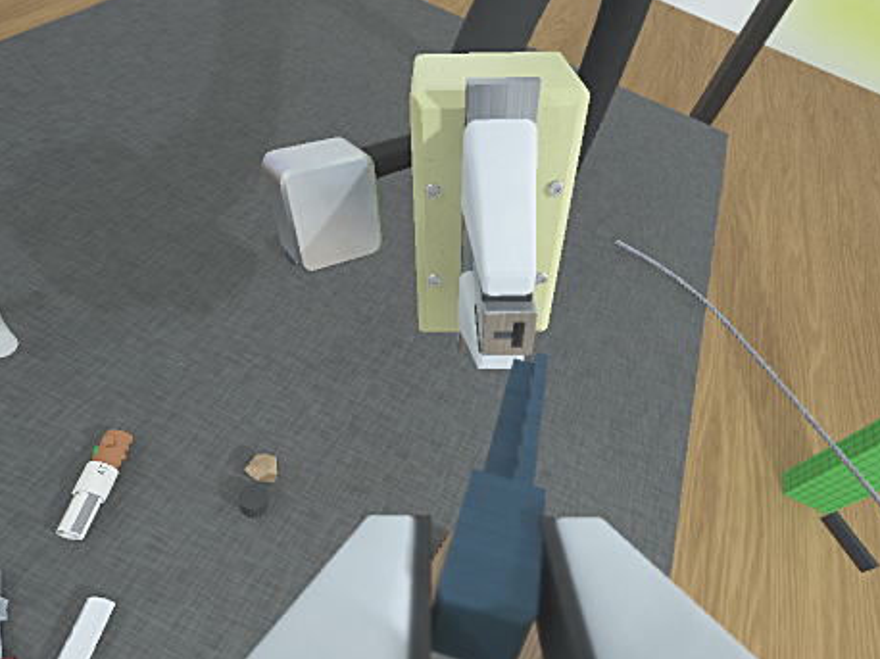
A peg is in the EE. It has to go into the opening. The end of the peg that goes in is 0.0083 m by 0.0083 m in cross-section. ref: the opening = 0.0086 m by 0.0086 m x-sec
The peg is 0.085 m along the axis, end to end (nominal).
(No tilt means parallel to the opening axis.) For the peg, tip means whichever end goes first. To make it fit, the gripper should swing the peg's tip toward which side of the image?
Left

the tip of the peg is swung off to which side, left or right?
right

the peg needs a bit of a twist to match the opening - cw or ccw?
ccw

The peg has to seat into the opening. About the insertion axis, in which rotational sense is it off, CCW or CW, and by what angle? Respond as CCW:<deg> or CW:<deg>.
CW:9

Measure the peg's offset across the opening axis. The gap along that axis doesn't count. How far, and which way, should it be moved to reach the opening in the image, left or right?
4 mm left

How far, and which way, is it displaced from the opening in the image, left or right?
4 mm right

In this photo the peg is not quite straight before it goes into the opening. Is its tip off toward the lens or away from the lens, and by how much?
Away from the lens, 18°

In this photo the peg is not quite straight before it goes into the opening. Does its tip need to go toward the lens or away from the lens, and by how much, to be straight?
Toward the lens, 18°

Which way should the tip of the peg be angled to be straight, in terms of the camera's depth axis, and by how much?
Toward the camera, 18°
